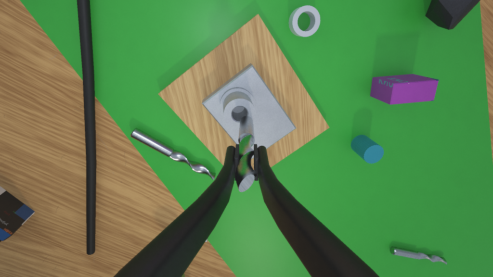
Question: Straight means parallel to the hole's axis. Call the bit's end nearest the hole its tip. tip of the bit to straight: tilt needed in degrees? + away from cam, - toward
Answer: -4°
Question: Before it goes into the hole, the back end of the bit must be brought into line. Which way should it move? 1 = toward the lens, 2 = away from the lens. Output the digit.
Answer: 2
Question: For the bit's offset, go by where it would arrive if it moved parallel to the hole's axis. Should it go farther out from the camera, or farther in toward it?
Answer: Farther in toward the camera, 5.8 mm.
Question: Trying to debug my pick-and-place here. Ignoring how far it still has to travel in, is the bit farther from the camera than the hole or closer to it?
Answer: Farther
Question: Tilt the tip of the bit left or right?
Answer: Left
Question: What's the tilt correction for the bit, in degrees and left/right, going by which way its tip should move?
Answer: 5° left
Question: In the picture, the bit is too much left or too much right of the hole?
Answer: Too much right
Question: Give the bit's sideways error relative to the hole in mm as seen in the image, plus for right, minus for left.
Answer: +2.6 mm
